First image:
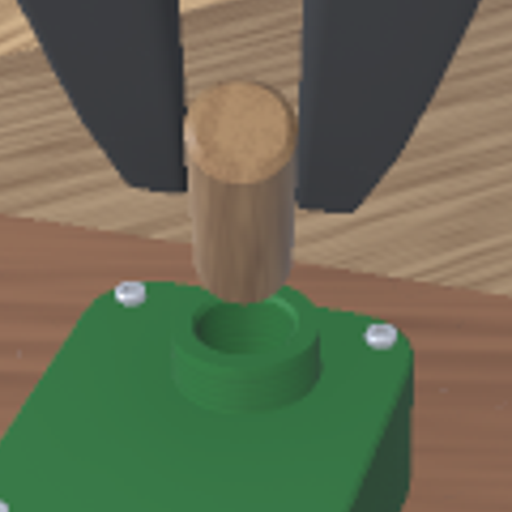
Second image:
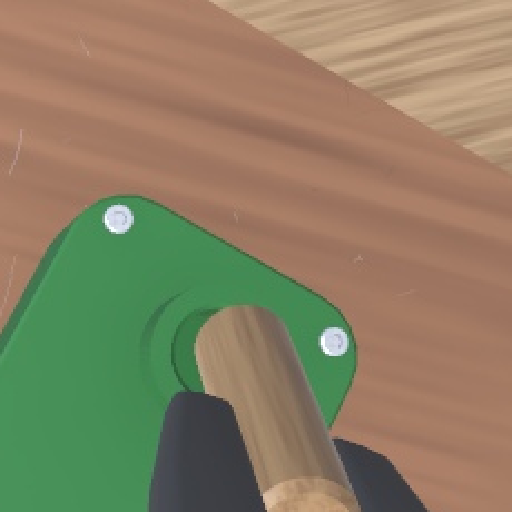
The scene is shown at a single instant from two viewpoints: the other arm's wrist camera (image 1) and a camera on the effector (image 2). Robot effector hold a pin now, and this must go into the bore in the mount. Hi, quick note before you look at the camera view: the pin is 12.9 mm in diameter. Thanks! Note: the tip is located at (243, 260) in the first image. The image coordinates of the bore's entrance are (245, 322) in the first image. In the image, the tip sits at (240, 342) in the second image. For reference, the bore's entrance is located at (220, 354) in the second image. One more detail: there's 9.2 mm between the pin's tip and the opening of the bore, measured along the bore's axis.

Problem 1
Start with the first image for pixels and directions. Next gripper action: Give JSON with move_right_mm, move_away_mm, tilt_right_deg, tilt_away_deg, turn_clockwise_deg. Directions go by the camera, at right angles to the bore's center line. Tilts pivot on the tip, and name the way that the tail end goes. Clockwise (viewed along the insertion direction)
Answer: {"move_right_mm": -0.1, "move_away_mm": -1.0, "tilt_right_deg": 0, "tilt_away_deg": 35, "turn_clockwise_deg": 0}

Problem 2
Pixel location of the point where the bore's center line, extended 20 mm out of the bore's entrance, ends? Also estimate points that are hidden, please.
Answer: (240, 194)

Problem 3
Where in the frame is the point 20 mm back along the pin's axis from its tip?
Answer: (242, 200)

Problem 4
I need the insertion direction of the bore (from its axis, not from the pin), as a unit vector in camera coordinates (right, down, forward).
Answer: [0.01, 0.75, 0.66]

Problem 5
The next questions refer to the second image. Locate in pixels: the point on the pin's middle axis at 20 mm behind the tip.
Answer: (268, 424)

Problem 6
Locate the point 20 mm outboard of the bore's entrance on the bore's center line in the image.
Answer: (263, 343)

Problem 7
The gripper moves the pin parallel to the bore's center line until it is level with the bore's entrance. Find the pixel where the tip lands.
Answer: (222, 347)

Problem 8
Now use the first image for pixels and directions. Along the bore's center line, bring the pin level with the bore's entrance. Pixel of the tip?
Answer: (245, 317)
